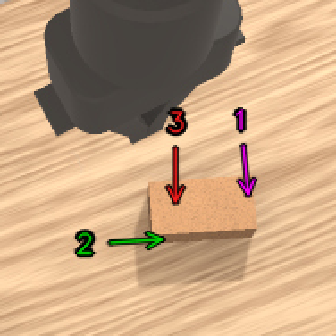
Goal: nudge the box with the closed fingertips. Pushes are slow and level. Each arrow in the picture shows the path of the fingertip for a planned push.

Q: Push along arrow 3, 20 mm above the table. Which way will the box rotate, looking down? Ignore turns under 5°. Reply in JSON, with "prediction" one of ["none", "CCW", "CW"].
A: {"prediction": "CCW"}
